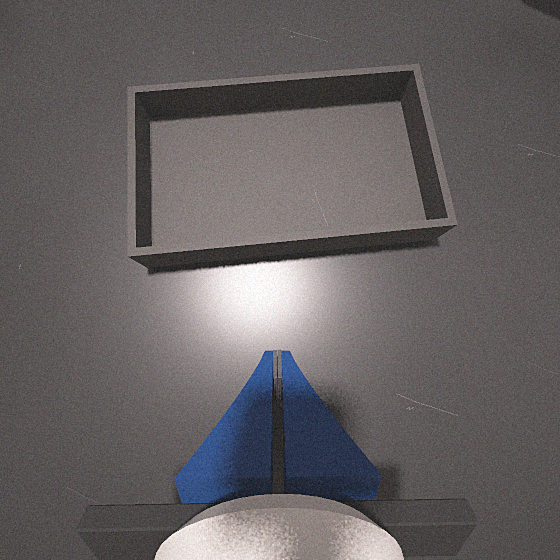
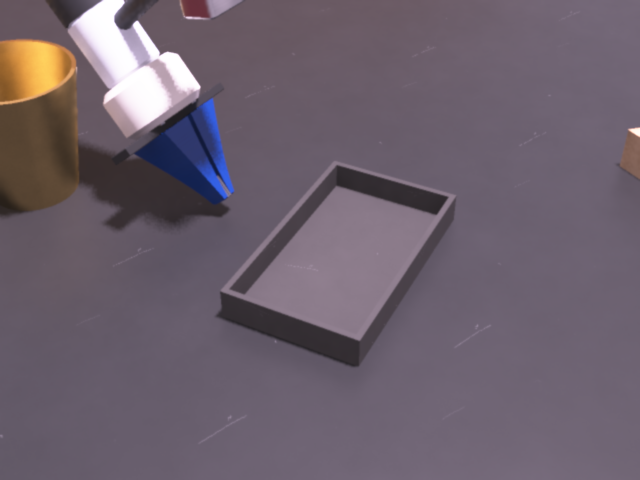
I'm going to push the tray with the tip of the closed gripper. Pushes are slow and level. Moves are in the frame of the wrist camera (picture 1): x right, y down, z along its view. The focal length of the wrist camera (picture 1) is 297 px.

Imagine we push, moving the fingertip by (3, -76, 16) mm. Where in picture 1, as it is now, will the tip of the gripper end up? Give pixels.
(282, 208)

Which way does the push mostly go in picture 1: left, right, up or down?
up

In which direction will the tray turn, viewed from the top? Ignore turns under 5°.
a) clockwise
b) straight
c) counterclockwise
b
